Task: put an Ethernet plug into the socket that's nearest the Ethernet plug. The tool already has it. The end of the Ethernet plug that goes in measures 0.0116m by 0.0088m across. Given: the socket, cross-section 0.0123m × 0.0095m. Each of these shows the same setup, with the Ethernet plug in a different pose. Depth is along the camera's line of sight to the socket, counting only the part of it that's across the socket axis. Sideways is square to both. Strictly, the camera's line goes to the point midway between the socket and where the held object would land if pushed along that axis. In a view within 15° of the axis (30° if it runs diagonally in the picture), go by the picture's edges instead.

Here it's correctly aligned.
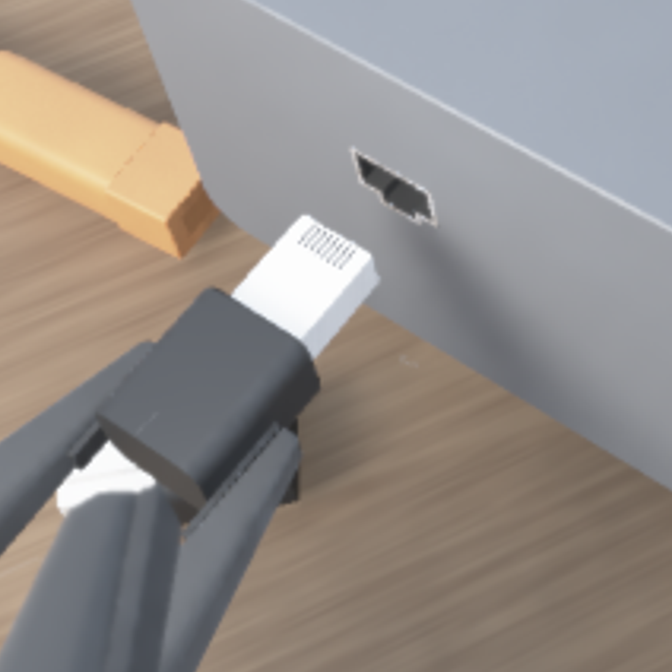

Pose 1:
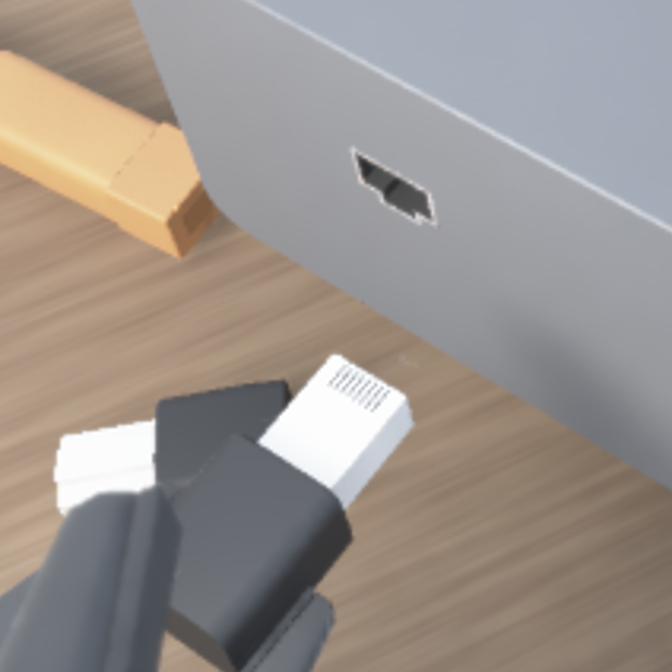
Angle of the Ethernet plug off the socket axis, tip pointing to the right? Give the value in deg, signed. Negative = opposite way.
+1.0

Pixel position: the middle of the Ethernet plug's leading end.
(375, 388)

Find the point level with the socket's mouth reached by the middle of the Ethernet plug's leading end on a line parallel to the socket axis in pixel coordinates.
(486, 249)

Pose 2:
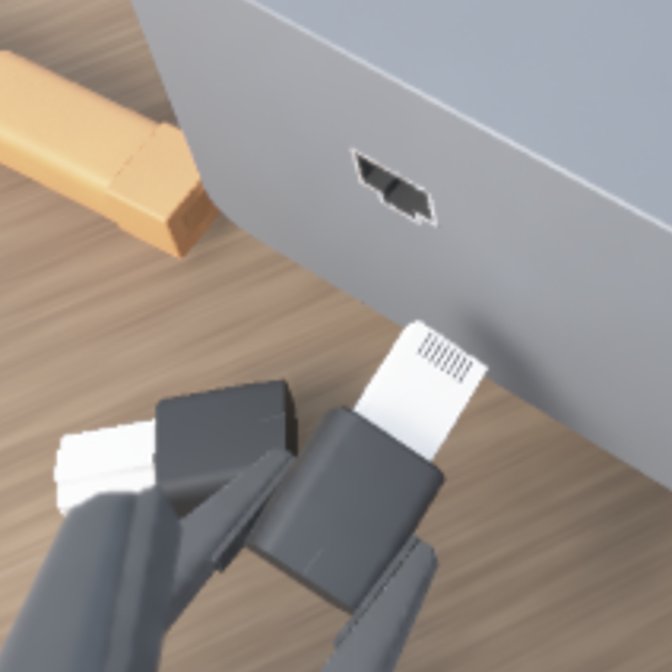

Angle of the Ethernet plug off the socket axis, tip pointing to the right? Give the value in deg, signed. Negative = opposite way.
-6.7

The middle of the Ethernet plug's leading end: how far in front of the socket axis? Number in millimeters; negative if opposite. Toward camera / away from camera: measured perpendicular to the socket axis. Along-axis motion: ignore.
-15.4

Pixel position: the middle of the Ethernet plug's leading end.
(447, 345)

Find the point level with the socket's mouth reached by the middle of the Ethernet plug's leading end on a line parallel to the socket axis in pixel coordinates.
(476, 308)

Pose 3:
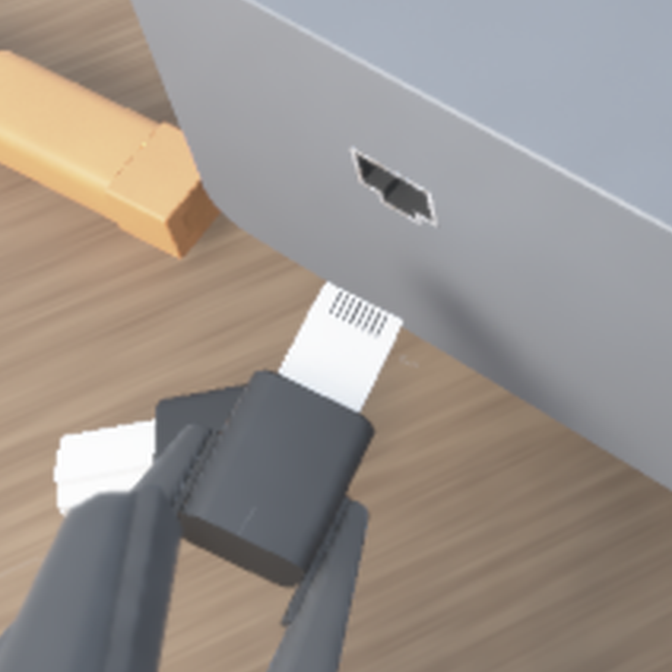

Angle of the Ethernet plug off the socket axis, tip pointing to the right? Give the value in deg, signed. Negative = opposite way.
-12.9

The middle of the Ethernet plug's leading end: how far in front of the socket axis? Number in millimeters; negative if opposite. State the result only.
-13.2

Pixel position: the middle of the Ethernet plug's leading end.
(360, 308)

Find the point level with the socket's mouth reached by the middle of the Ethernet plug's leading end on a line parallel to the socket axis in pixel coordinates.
(411, 247)

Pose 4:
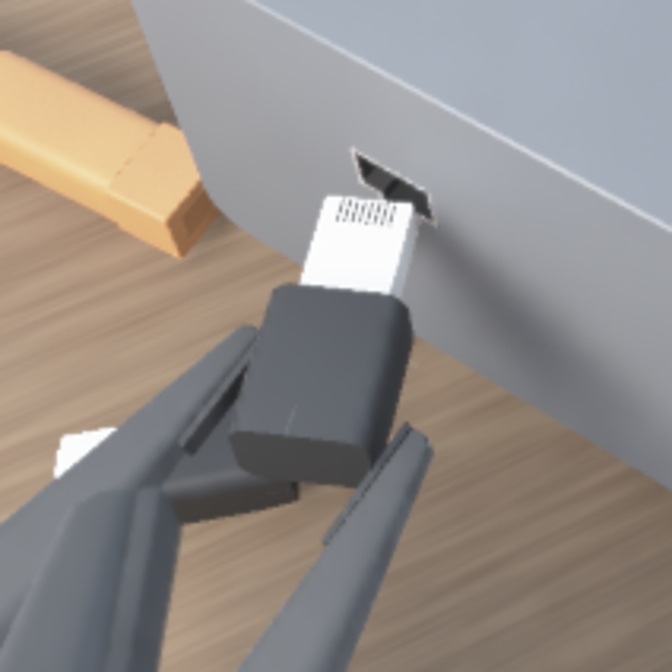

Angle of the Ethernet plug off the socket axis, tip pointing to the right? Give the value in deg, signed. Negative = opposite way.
-22.0

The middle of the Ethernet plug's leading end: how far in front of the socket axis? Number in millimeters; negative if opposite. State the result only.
-0.1

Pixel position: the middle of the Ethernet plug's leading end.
(373, 212)

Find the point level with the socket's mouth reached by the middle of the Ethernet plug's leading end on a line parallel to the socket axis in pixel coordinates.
(394, 187)

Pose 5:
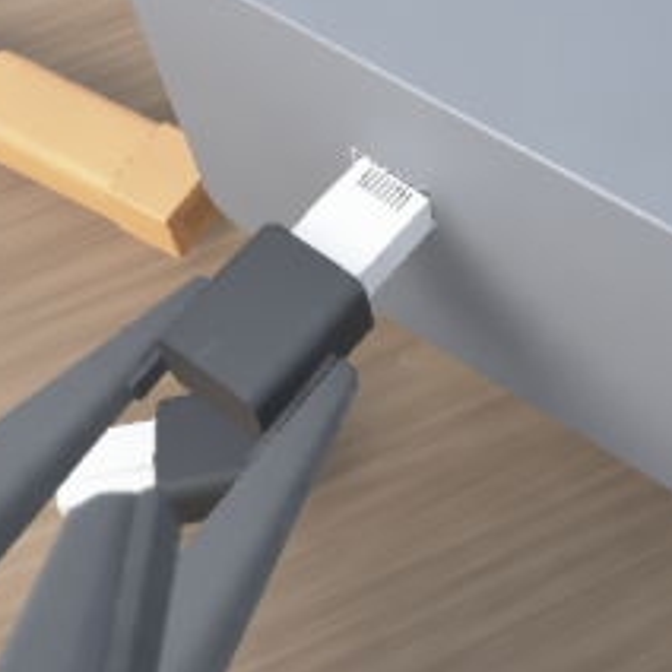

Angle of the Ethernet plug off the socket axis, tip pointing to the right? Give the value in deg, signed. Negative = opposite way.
+2.3

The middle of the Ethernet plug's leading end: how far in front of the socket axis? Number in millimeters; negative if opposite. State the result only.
+1.3

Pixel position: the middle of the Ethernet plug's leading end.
(399, 190)

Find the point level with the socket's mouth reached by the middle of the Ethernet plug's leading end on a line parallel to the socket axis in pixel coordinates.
(401, 188)

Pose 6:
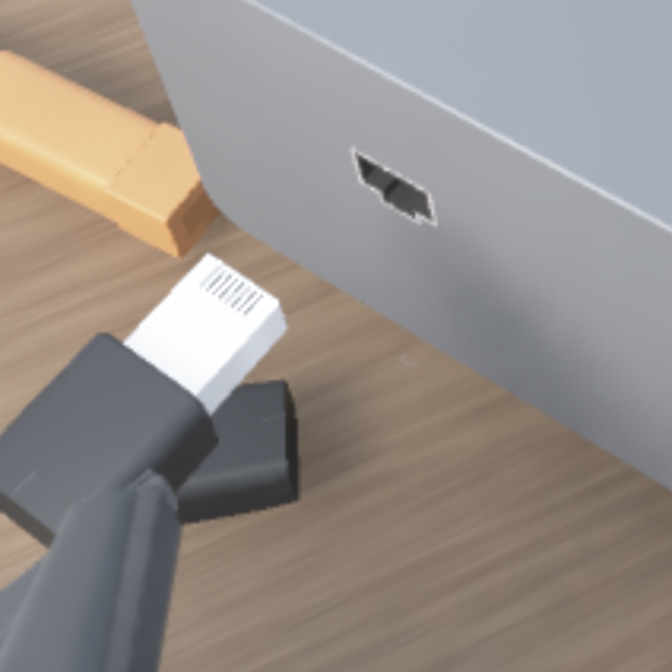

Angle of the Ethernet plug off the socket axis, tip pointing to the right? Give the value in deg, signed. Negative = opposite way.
+1.1

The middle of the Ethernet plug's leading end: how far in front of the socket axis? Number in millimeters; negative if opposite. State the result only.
+9.5

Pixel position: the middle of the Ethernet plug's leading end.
(249, 290)

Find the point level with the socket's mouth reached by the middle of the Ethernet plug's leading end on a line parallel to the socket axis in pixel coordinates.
(381, 140)

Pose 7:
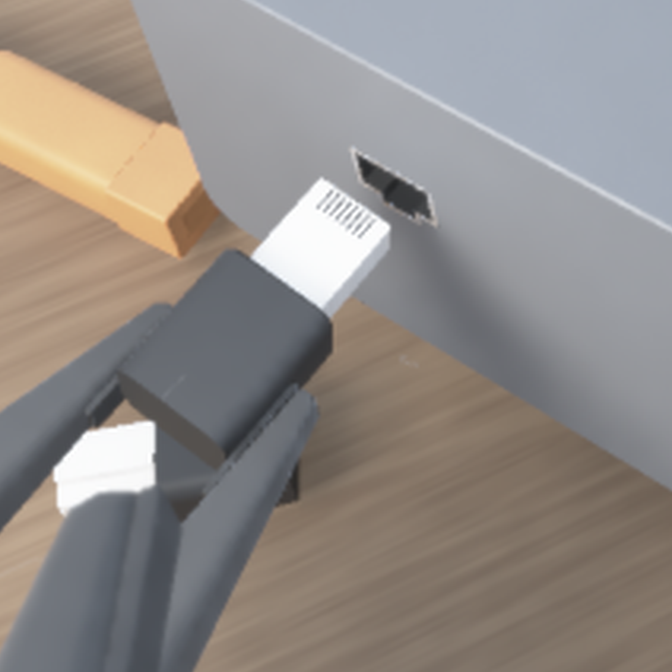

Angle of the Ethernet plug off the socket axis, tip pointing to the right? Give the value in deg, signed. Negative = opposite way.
0.0

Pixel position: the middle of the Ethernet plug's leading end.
(356, 212)

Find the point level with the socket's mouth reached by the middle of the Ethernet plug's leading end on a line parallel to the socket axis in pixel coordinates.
(384, 180)
